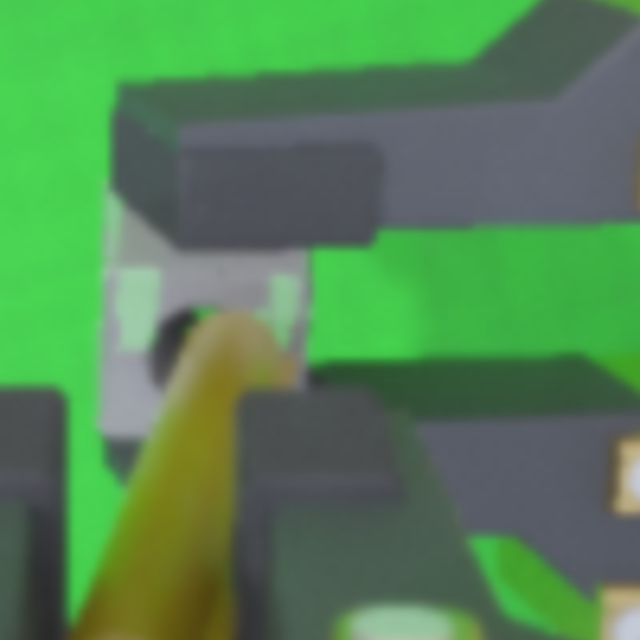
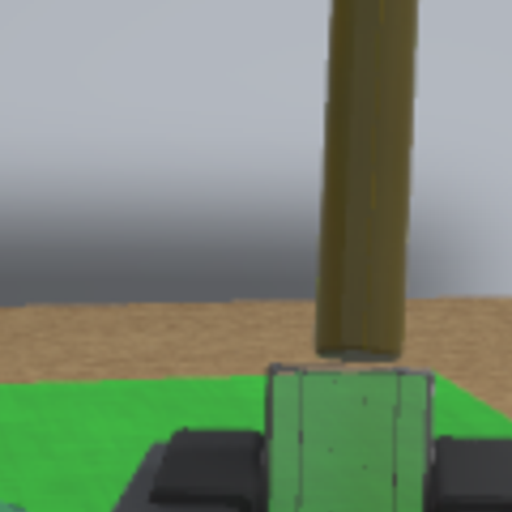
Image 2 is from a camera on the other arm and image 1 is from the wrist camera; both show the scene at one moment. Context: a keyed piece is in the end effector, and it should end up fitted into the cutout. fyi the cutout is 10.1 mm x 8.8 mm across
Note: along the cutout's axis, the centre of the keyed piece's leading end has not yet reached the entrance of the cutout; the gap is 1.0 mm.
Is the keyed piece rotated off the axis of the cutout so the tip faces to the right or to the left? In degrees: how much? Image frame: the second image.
Left, 1 degree

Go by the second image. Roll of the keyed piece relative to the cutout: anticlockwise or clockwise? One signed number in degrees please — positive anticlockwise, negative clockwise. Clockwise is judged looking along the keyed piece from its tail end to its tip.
-6

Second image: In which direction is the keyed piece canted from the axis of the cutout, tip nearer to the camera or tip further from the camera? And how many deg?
Nearer, 5 degrees

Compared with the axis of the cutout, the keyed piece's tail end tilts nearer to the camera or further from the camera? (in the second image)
Further

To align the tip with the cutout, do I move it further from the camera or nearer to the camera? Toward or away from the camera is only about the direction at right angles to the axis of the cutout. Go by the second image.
Further

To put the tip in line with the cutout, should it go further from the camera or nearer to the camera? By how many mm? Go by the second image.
Further, 2 mm

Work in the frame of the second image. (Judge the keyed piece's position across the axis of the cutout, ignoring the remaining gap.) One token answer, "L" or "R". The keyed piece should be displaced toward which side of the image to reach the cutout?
L

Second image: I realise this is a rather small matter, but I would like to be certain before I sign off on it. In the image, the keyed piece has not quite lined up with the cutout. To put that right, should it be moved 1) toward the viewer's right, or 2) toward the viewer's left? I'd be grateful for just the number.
2
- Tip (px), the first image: (233, 356)
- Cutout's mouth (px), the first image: (203, 359)
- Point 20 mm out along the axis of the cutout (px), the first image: (199, 430)
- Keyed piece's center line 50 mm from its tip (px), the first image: (169, 550)
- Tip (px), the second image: (358, 357)
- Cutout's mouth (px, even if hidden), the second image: (350, 370)
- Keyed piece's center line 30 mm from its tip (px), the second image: (373, 27)
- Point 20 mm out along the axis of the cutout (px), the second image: (357, 148)
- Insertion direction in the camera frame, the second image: [-0.03, 1.00, -0.01]
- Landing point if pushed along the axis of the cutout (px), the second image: (357, 369)
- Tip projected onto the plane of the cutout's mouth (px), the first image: (233, 353)
